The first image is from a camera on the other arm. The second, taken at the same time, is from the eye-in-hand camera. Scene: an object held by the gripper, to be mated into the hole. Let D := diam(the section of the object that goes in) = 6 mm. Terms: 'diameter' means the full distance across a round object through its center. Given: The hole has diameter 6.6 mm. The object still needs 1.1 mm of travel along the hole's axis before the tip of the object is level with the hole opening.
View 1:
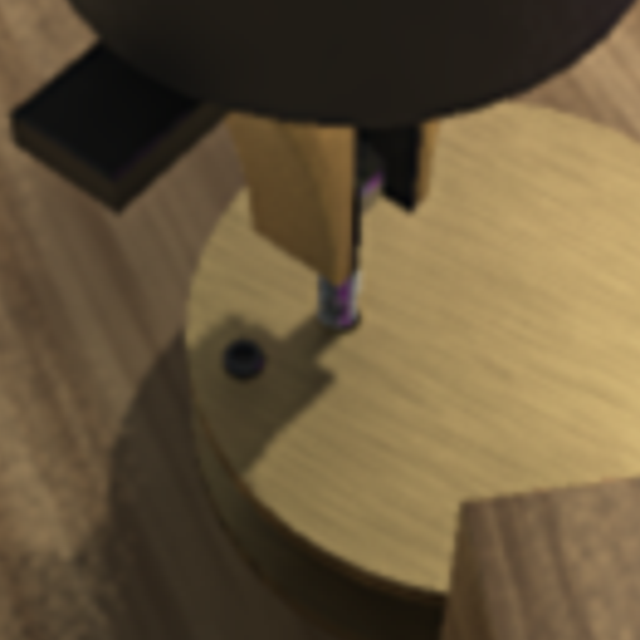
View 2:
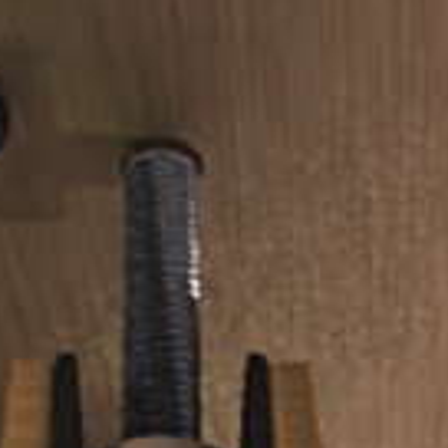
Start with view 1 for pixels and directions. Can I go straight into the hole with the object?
Yes. It's lined up and straight, so slide it straight in.

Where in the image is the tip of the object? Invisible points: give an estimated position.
[336, 311]

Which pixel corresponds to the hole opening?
[338, 317]

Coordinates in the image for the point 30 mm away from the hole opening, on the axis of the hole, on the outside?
[341, 185]

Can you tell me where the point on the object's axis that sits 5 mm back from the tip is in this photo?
[337, 291]

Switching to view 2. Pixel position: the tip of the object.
[161, 175]

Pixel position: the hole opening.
[161, 167]

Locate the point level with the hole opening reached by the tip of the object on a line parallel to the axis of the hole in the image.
[161, 164]

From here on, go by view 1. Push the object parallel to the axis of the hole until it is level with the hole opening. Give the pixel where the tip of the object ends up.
[336, 316]
